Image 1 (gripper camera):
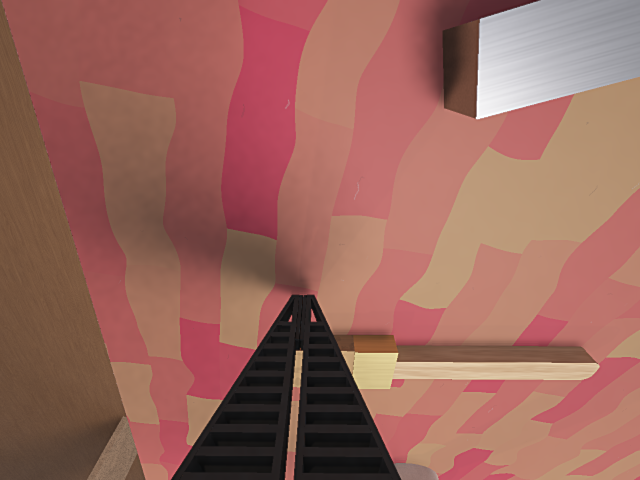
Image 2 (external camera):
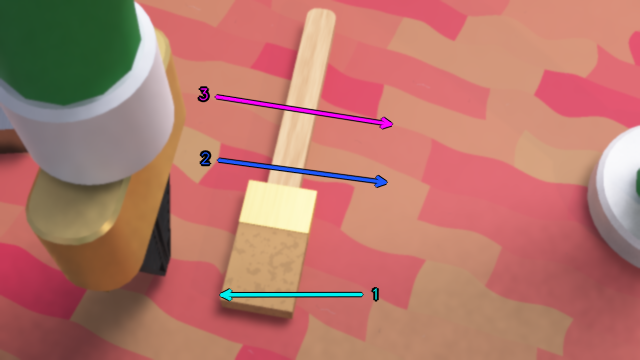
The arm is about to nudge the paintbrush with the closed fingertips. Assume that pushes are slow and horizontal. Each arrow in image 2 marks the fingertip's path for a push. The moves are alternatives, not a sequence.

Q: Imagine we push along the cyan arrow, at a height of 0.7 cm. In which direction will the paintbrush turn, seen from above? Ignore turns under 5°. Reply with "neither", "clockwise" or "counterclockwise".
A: clockwise

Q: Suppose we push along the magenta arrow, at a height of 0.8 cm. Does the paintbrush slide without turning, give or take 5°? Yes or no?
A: No
